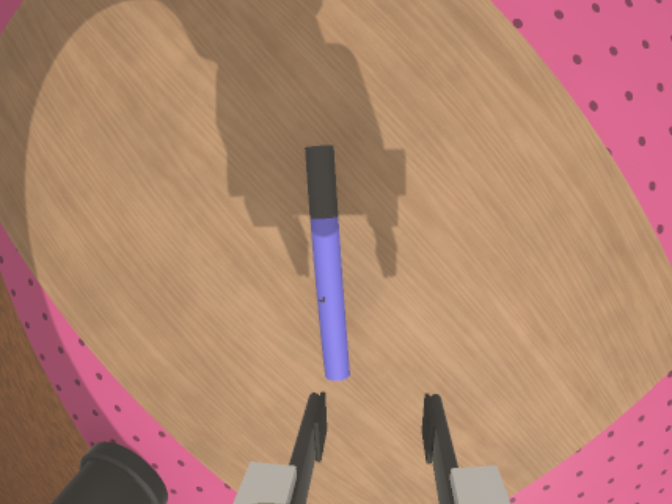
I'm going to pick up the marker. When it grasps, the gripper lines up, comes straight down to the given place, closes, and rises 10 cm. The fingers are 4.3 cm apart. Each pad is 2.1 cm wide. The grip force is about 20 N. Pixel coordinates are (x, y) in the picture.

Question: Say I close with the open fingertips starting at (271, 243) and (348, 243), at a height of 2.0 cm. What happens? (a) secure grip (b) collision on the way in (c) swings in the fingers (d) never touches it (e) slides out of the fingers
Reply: d
